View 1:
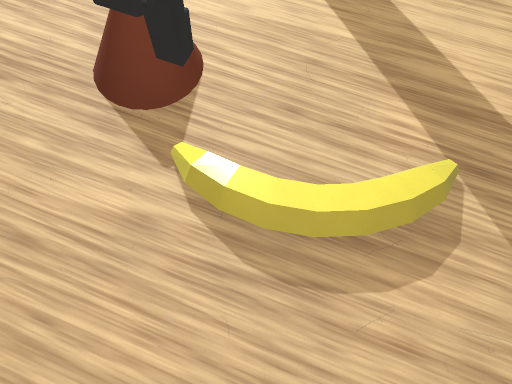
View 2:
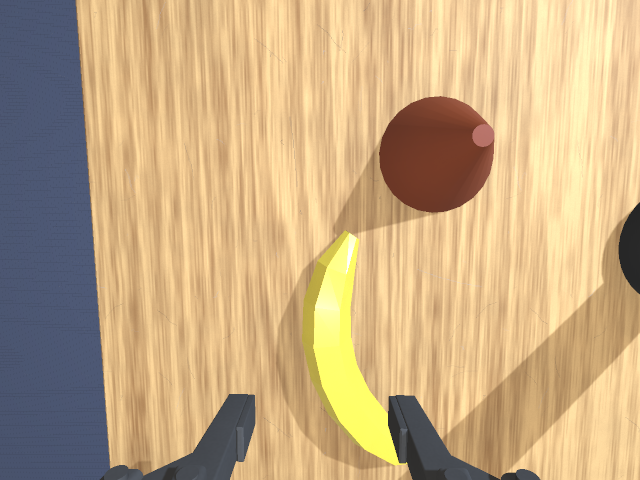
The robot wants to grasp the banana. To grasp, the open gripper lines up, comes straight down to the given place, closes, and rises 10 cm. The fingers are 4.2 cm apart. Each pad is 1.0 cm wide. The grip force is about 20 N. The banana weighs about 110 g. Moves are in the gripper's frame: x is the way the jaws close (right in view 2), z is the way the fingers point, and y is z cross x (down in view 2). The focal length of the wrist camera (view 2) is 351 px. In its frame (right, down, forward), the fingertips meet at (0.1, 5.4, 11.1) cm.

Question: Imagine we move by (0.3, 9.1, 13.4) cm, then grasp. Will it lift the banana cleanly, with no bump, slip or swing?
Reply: No.

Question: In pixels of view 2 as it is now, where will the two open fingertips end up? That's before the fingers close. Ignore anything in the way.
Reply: (297, 419) and (355, 419)
